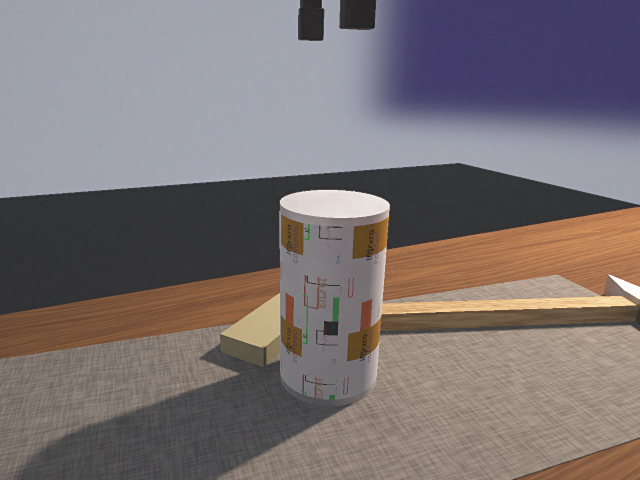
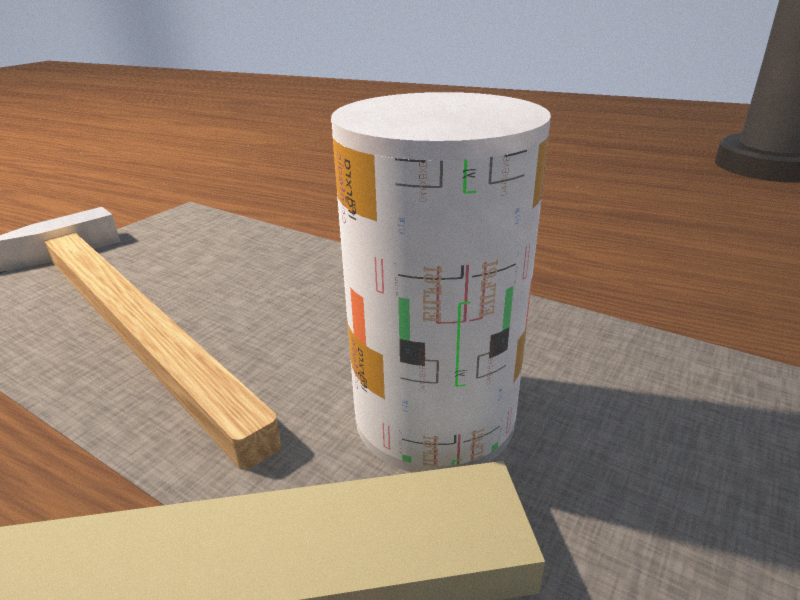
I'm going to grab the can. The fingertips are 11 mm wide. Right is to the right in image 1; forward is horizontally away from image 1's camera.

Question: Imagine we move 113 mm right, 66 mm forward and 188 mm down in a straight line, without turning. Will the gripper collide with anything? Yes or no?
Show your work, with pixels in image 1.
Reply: Path of the gripper's tip: (330, 35) to (463, 305)
Height above the table: 214 mm to 26 mm
Nothing is in the way.
Answer: No
